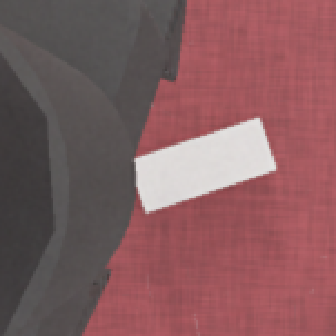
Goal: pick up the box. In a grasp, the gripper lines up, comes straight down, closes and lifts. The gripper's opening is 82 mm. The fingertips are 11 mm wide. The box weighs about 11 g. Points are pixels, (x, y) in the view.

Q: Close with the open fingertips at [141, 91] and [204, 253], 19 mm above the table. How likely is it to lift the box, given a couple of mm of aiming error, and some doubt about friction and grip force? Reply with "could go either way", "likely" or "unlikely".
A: likely
